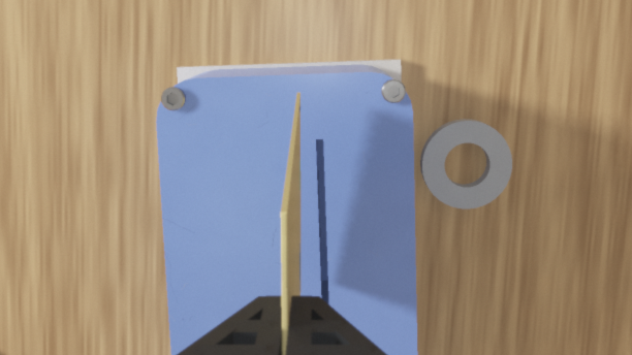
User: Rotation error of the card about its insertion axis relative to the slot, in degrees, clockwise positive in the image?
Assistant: +2
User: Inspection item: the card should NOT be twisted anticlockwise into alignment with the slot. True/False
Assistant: False
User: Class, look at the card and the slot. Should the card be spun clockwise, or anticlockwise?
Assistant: anticlockwise
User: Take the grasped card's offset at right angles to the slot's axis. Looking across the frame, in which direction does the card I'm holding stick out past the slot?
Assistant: To the left.
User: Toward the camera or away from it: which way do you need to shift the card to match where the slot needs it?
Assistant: Away
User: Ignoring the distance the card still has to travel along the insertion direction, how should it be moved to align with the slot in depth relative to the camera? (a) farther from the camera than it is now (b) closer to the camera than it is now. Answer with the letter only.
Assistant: a
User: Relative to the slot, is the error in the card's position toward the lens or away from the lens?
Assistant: Toward the lens
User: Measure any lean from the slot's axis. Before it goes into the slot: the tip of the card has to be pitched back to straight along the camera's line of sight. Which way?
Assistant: Away from the lens
